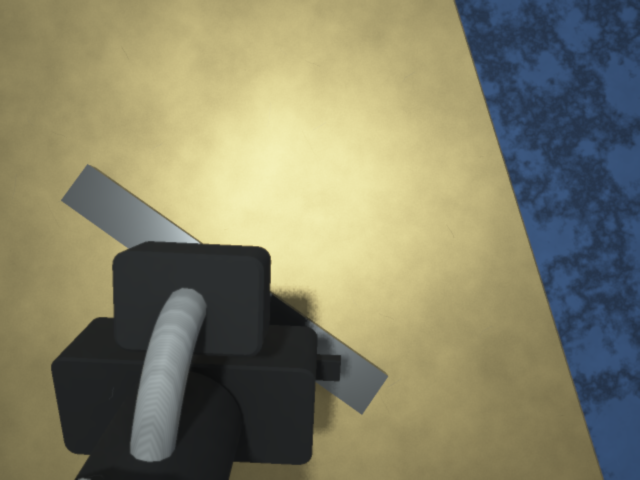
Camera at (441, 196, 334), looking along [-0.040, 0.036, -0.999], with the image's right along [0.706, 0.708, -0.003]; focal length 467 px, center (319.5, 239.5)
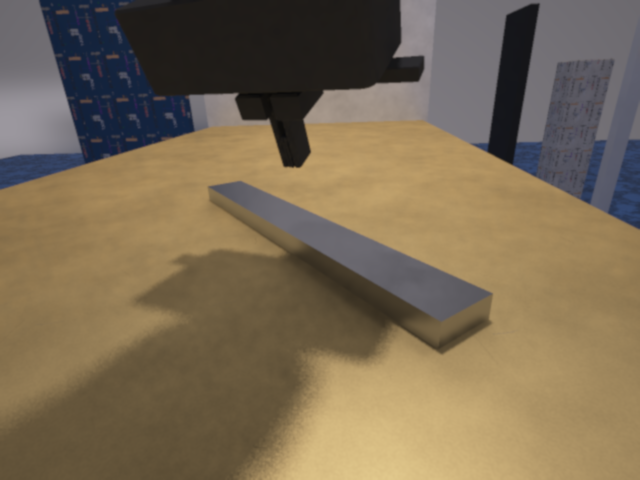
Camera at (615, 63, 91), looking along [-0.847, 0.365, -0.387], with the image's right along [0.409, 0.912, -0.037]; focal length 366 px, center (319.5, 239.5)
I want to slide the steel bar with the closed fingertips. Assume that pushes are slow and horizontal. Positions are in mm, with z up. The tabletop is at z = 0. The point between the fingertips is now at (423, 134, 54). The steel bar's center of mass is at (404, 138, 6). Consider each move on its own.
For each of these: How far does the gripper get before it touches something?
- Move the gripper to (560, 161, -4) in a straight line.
About 100 mm
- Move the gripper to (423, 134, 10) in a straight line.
About 40 mm
